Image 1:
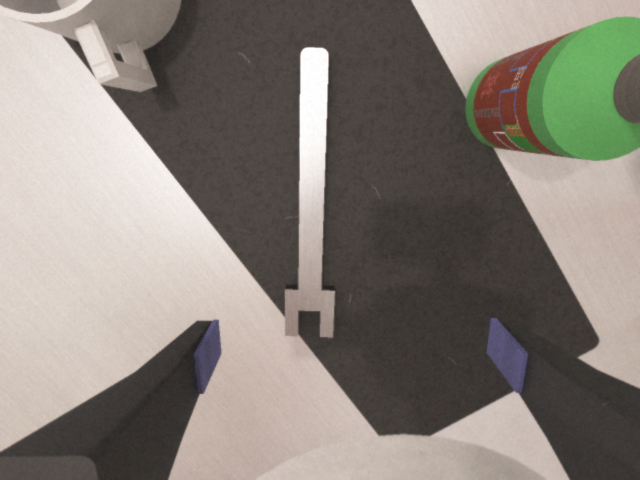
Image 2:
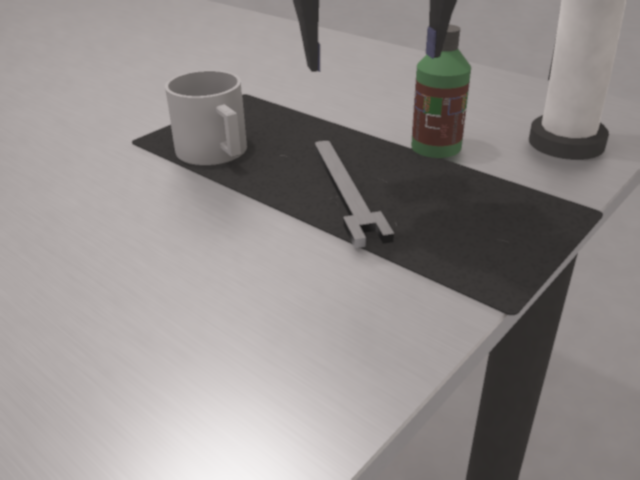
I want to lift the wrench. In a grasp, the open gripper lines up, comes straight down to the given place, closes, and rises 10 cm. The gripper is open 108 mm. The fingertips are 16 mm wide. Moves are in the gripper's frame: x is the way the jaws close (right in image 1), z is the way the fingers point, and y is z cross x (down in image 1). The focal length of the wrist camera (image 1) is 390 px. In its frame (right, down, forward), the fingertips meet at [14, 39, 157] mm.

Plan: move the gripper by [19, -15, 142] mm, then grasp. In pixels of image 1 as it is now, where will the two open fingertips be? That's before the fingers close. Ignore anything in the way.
[292, 219] and [438, 218]

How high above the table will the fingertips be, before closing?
7 mm

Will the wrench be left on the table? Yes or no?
No
